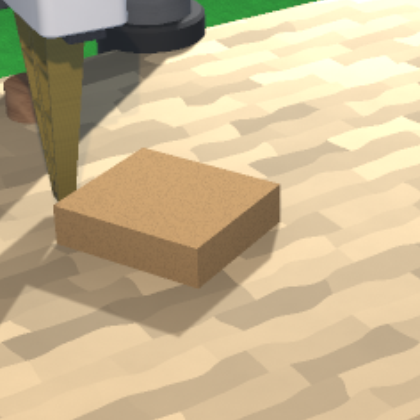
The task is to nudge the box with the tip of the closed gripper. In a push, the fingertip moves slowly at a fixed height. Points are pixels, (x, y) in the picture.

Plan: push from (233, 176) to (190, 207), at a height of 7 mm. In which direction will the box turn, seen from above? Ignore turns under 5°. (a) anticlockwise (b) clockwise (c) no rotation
c
